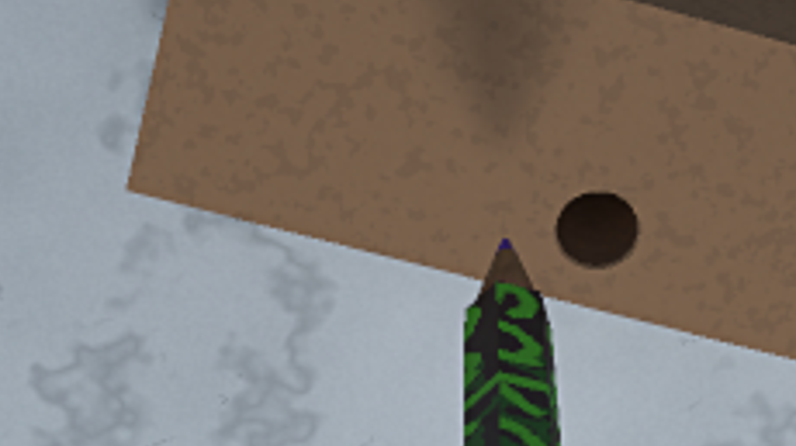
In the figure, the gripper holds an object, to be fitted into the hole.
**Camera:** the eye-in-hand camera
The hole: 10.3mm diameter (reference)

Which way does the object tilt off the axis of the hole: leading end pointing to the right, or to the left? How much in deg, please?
1° left
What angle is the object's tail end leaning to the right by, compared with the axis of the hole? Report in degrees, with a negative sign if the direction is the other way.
1
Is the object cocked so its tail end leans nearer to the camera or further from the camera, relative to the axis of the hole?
Nearer
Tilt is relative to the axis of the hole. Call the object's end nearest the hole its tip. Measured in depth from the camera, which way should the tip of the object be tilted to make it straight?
Toward the camera
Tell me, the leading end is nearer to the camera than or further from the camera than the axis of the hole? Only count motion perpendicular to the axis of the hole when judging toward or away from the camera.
Nearer
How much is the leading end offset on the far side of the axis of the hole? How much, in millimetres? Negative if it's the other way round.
-4.4
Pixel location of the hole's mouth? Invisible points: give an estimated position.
[597, 229]
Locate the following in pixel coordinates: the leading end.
[505, 241]
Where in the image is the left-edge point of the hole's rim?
[556, 232]
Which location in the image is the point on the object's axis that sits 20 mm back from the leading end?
[508, 313]
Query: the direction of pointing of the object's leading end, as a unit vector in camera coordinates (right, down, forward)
[-0.03, -0.36, 0.93]
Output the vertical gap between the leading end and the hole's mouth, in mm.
11.3
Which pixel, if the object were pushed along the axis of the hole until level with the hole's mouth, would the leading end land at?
[505, 202]
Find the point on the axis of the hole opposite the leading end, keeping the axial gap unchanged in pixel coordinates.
[601, 270]
